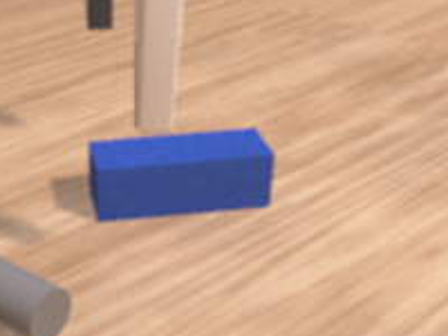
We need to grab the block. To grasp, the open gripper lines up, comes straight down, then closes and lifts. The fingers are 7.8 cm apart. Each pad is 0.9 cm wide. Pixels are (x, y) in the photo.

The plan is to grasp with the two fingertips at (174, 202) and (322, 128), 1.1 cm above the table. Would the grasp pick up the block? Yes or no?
No
